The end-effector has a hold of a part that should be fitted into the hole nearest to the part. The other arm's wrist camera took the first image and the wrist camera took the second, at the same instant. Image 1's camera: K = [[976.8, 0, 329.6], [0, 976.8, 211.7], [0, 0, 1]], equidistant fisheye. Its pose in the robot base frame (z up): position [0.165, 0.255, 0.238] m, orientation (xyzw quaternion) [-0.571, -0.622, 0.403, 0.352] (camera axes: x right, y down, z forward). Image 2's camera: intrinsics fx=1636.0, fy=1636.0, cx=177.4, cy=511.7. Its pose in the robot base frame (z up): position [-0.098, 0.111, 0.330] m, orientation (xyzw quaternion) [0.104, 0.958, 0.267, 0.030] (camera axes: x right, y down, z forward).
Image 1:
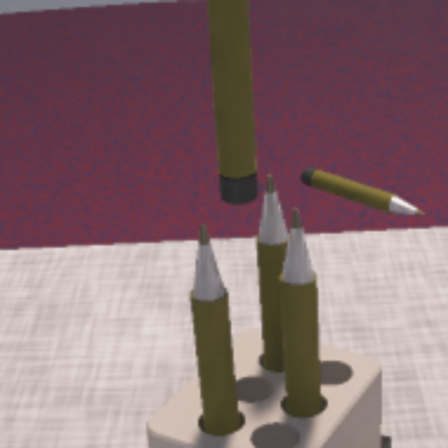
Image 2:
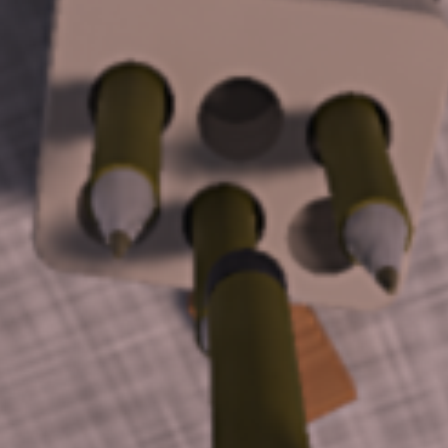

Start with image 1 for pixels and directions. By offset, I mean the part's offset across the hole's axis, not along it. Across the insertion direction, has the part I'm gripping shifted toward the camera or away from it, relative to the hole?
It has shifted toward the camera.
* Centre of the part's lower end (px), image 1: (239, 198)
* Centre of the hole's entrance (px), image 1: (252, 389)
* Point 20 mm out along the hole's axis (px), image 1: (248, 337)
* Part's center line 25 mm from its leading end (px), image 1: (234, 117)
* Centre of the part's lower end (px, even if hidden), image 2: (246, 283)
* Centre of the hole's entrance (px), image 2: (240, 119)
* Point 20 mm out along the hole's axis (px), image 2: (244, 158)
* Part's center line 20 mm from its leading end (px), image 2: (251, 345)
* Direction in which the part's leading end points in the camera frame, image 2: [0.00, -0.52, 0.86]
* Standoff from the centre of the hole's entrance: 68.6 mm
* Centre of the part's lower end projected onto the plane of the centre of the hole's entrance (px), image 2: (233, 125)
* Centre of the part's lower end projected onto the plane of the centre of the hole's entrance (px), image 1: (253, 391)
